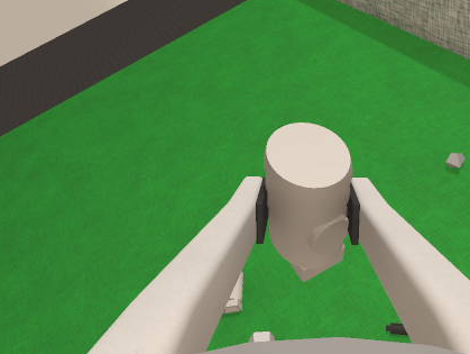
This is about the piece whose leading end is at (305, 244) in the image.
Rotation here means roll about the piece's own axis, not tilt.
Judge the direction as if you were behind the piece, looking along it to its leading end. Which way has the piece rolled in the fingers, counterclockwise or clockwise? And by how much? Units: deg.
Counterclockwise, 32°
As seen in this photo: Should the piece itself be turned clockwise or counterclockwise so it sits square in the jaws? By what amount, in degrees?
Clockwise, 32°
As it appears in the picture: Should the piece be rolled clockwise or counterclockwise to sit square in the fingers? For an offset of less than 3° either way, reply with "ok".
Clockwise
